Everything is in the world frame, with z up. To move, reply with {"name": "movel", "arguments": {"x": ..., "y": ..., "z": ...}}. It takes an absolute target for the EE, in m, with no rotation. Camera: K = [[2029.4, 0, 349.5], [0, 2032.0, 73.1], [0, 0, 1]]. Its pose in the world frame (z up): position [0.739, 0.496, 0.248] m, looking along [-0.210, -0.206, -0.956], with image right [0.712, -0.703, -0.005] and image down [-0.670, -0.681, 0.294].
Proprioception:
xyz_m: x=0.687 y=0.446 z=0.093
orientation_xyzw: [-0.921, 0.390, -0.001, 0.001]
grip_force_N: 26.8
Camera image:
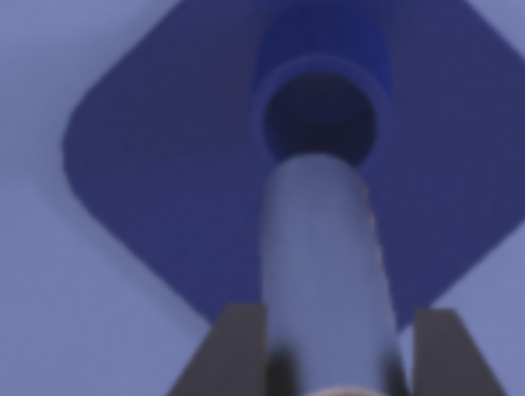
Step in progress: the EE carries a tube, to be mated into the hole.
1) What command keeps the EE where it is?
{"name": "movel", "arguments": {"x": 0.687, "y": 0.446, "z": 0.093}}
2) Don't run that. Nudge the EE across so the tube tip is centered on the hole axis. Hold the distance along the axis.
{"name": "movel", "arguments": {"x": 0.688, "y": 0.447, "z": 0.093}}
